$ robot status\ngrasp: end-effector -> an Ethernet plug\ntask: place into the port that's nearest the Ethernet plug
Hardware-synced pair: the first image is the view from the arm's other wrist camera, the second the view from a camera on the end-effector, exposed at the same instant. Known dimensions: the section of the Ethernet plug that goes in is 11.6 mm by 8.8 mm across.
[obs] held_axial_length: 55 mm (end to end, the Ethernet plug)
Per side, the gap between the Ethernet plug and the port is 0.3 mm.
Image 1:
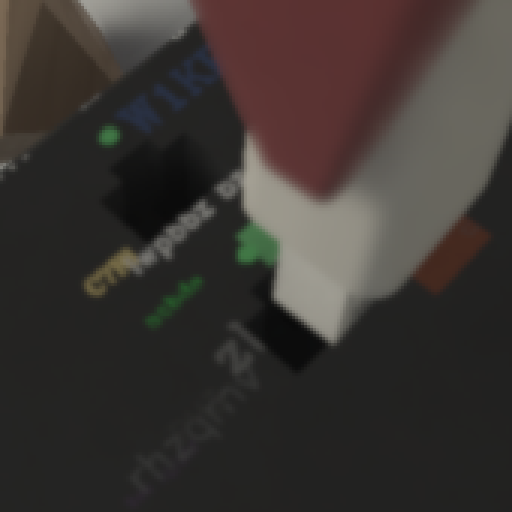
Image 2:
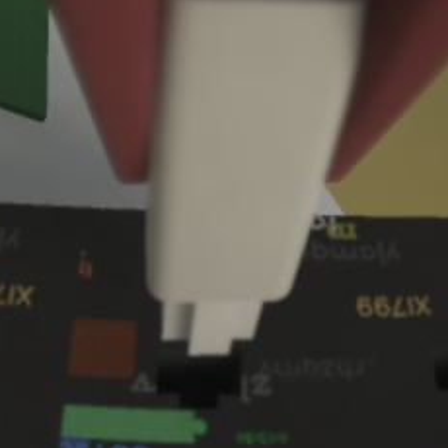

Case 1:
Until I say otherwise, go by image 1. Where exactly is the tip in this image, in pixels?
[345, 276]
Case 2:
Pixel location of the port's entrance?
[312, 309]
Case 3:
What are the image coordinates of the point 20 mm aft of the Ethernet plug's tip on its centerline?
[375, 153]
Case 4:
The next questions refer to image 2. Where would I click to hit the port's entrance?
[199, 371]
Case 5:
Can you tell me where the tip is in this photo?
[206, 318]
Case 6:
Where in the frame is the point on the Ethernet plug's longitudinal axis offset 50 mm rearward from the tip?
[253, 2]
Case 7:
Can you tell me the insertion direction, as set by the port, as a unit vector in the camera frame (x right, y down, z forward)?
[0.00, 0.69, 0.72]
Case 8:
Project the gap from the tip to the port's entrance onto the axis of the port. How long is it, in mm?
10.8 mm
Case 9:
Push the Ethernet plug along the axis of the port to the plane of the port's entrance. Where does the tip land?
[199, 353]
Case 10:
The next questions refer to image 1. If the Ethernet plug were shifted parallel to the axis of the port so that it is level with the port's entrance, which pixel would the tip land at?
[334, 328]
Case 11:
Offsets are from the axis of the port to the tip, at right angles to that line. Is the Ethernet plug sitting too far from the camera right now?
No
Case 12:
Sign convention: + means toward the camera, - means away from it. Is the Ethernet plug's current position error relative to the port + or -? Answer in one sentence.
The error is +.
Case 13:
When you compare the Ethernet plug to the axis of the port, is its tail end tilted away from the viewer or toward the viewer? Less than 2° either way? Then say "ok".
ok
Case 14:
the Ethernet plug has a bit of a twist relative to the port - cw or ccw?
ccw
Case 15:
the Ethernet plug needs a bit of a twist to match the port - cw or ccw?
cw
